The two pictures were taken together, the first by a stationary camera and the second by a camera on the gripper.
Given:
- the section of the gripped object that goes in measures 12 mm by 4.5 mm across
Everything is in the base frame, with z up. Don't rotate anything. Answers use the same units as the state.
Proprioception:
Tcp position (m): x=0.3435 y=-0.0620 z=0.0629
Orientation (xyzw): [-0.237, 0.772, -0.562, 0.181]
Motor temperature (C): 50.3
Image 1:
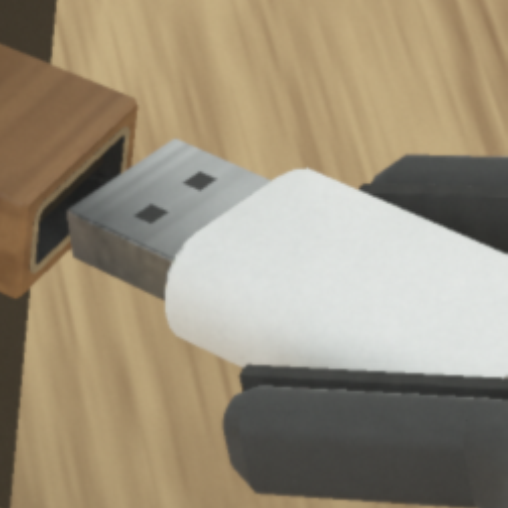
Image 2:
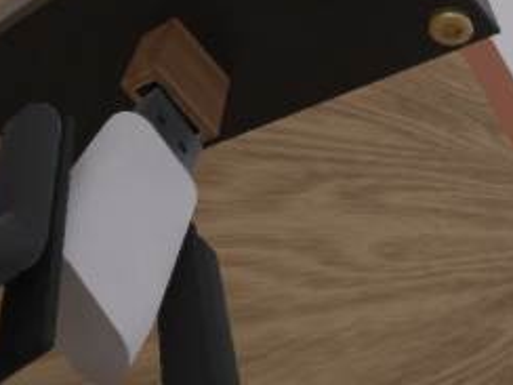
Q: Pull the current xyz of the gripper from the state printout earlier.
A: x=0.3435 y=-0.0620 z=0.0629
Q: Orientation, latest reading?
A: [-0.237, 0.772, -0.562, 0.181]
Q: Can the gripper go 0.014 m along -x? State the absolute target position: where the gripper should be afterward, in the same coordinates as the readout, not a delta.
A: x=0.3295 y=-0.0620 z=0.0629
